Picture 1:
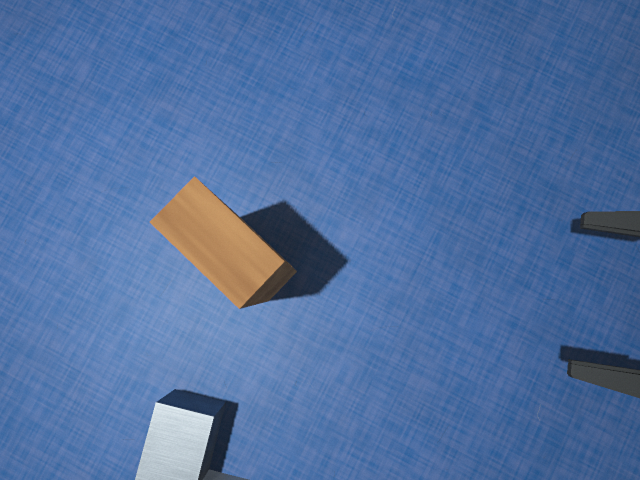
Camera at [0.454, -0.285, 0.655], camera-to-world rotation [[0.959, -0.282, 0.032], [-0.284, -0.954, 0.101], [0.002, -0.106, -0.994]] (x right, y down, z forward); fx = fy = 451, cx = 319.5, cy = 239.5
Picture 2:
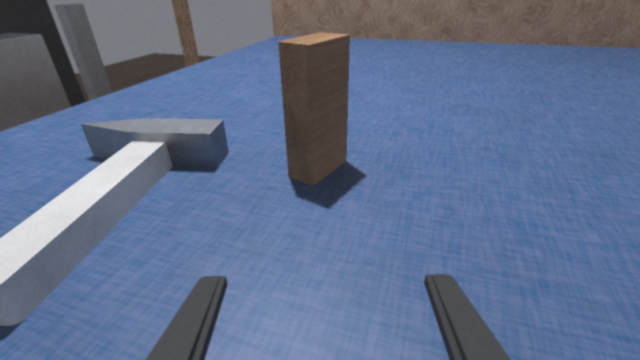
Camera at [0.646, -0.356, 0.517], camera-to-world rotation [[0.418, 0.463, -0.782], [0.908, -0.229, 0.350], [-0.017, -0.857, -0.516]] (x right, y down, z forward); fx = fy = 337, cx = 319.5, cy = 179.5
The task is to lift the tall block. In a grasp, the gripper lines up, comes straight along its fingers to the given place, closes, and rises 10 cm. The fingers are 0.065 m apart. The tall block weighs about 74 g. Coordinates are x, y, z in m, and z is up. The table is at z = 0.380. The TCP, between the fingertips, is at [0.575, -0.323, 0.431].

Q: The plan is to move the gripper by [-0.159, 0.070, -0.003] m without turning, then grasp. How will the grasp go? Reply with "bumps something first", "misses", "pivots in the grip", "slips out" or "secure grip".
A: secure grip

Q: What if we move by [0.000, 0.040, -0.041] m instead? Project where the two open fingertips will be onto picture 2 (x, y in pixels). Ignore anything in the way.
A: [333, 316] and [483, 315]

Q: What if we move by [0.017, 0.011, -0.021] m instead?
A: [280, 348] and [476, 347]

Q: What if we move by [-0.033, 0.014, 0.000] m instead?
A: [245, 214] and [399, 212]
